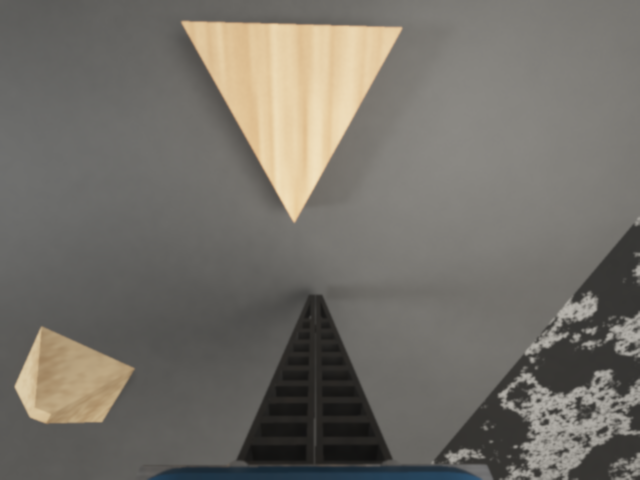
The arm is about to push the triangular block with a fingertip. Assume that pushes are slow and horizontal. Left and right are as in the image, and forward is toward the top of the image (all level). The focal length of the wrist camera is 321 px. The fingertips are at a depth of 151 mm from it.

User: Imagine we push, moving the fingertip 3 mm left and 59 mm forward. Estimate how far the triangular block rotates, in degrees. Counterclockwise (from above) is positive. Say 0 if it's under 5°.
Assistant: -13
